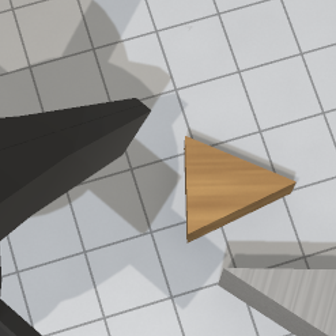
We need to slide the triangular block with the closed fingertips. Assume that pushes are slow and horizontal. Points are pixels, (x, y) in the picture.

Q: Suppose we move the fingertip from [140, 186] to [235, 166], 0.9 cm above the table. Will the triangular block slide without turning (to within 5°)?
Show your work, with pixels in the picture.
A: In the picture, it goes mostly right.
The center of mass is at [221, 189].
The push's line passes above the center of mass.
Pushing right, above the center of mass, turns it clockwise.
Answer: No.
